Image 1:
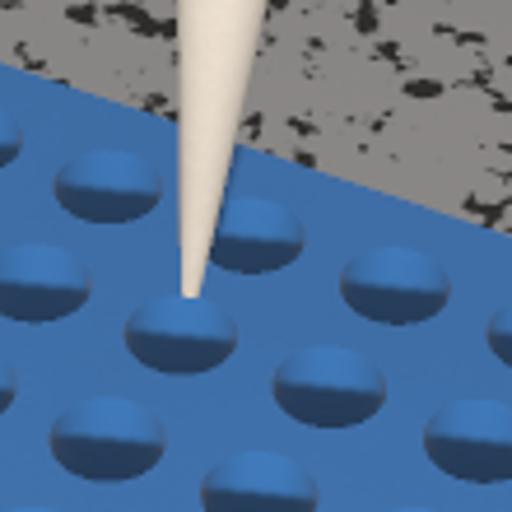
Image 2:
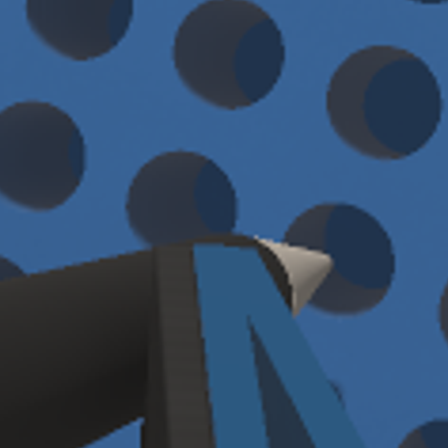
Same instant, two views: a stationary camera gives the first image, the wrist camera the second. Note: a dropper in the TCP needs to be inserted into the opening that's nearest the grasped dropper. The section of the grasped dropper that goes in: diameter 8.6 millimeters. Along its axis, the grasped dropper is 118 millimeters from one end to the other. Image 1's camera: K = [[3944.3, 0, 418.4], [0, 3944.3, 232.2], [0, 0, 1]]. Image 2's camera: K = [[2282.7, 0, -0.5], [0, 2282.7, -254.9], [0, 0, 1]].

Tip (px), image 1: (190, 291)
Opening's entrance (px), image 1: (181, 334)
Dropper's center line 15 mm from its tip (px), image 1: (203, 167)
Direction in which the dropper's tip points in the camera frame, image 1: [-0.12, 0.72, 0.68]
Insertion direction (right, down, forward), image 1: [-0.06, 0.73, 0.68]
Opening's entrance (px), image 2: (336, 260)
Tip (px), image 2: (322, 263)
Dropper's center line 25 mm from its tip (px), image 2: (272, 282)
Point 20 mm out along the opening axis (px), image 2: (313, 274)
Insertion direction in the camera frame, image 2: [0.23, 0.16, 0.96]
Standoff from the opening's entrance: 5.6 mm
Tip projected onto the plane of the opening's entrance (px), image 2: (328, 260)
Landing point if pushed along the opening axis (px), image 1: (189, 335)

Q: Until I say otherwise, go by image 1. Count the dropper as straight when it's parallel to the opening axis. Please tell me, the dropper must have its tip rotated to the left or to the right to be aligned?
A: To the right.

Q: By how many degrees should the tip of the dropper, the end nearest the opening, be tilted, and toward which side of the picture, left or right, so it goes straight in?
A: 3° to the right

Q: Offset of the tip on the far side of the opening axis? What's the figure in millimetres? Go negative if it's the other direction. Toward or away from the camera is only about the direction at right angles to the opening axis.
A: -0.1

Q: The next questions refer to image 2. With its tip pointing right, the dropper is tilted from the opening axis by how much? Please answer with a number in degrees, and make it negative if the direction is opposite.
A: 3

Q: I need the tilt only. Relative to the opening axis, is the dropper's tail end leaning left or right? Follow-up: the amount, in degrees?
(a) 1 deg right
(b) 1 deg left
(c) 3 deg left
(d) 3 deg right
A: c

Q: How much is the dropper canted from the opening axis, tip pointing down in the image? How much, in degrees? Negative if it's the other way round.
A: 0
